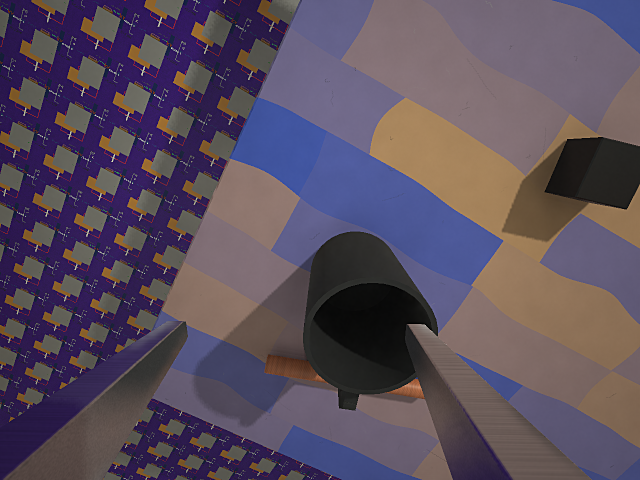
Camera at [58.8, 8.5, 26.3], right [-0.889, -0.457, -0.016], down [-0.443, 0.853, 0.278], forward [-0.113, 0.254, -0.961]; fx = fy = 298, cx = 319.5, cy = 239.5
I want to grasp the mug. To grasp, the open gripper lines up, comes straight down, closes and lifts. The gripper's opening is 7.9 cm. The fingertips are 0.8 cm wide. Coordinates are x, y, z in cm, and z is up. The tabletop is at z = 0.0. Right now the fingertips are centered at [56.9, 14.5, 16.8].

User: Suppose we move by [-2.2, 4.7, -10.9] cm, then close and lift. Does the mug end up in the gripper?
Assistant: Yes.

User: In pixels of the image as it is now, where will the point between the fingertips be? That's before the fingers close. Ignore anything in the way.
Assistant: [308, 308]

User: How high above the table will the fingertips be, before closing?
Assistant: 6.0 cm
